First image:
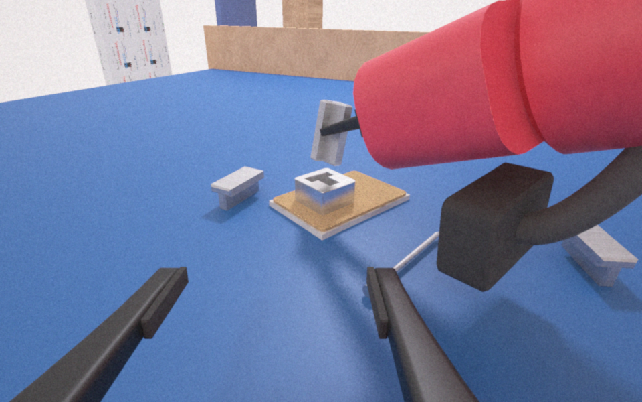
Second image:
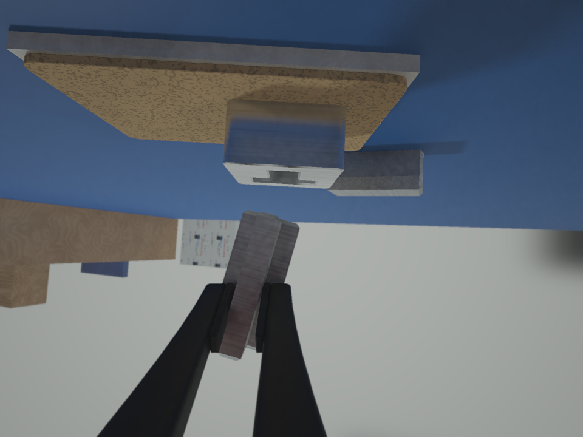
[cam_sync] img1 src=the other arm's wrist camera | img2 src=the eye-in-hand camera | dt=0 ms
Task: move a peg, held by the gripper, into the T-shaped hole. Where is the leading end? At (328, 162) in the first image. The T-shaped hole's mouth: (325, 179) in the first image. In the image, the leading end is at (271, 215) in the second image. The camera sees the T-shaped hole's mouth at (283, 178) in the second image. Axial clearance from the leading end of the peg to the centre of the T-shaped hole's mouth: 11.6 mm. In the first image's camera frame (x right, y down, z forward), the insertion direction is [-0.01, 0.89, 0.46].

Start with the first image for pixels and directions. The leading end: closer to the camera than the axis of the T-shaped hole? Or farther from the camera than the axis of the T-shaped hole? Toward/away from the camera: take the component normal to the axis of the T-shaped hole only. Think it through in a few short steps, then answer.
The first image: leading end at (328, 162), T-shaped hole at (325, 179)
The second image: leading end at (271, 215), T-shaped hole at (283, 178)
Let g be the gap along the axis, d the offset away from the first image's camera, and s the offset to the right in the first image
s ≈ 2.1 mm
In the first image it looks 11.5 mm out along the axis: 0.92 g + 0.4 d = 11.5
In the second image it looks -2.9 mm across the axis (right is positive): -0.66 d - 0.75 s = -2.9
Solving: g = 11.6 mm, d = 2.0 mm
Final answer: Farther

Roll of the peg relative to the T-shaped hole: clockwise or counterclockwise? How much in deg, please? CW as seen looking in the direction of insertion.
1 deg counterclockwise

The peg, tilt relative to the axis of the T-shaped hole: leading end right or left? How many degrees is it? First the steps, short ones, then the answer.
Leading end at (328, 162)
30 mm back along its center line: (336, 119)
If it were straight, that would be at (329, 119)
The difference has a component of 7.1 px right
At about 1.51 px/mm, that's 7.1 / 1.51 = 4.7 mm
Its back end leans asin(4.7 / 30) = 9° that way, so its leading end points left
Final answer: 9 deg left

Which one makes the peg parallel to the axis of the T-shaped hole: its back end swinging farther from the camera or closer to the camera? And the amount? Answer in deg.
9 deg closer
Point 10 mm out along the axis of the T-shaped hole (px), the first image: (325, 165)
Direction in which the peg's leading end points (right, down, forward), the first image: [-0.18, 0.93, 0.31]
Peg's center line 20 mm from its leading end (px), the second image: (253, 280)
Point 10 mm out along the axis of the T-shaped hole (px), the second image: (281, 210)
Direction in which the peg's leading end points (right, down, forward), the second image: [0.27, -0.96, 0.06]
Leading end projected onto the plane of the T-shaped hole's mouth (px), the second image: (274, 177)
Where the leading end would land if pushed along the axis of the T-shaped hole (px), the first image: (328, 178)
